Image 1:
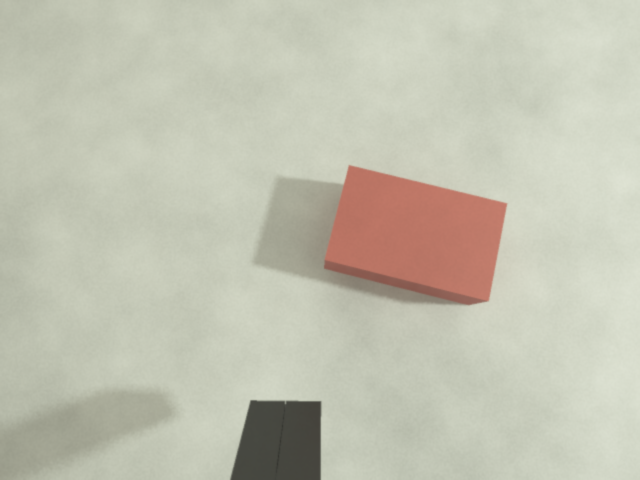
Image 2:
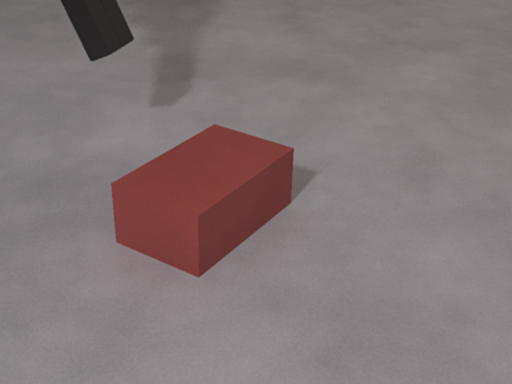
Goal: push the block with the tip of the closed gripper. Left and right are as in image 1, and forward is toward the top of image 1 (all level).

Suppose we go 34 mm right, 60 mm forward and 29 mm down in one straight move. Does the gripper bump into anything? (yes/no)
yes
